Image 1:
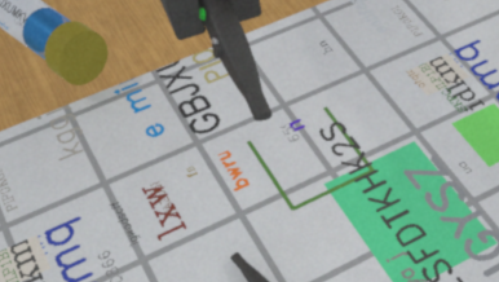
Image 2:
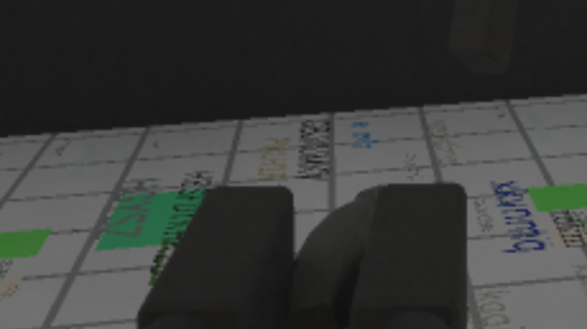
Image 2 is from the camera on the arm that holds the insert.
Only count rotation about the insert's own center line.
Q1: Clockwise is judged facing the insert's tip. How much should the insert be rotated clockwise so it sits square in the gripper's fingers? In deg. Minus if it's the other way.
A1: -17

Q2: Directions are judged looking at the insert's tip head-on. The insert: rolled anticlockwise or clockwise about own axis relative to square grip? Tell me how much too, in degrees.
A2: clockwise, 17 deg
